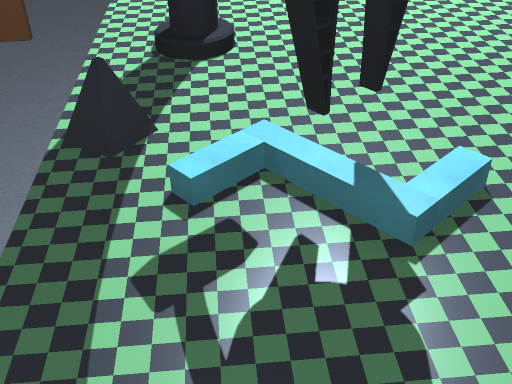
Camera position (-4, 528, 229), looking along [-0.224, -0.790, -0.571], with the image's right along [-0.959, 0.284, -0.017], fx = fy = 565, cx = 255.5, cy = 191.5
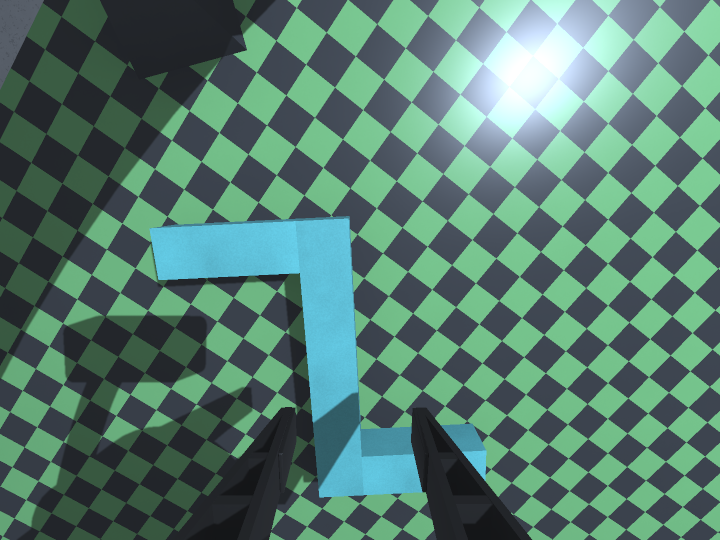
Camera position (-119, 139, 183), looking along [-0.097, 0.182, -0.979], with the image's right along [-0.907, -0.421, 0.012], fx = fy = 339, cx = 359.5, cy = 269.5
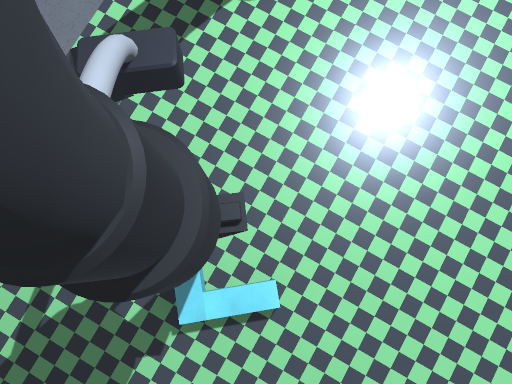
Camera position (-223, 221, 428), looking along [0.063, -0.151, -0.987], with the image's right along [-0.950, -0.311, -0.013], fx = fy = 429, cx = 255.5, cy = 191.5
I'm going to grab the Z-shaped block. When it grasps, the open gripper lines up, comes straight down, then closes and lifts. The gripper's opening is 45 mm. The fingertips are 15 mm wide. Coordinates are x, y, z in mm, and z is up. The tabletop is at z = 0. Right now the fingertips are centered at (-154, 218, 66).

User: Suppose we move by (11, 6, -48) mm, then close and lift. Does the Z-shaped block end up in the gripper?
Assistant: Yes.
